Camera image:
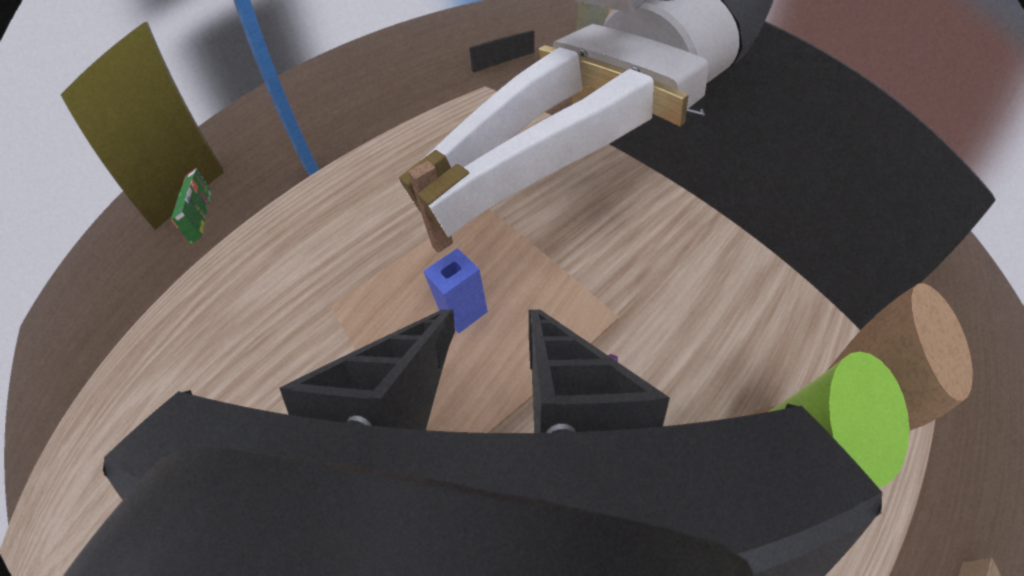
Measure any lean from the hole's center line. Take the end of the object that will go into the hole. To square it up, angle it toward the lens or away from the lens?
Toward the lens
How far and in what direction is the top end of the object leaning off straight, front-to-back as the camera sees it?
3° toward the camera
